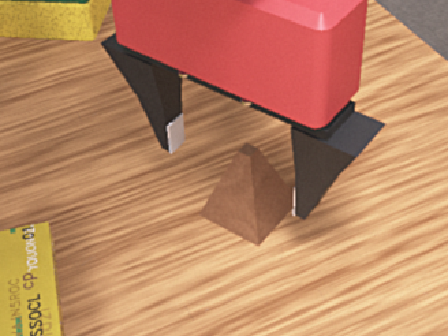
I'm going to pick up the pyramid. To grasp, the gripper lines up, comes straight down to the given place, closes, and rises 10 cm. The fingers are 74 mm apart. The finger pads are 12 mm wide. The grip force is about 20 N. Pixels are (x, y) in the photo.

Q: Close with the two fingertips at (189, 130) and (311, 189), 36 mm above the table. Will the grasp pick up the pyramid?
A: Yes
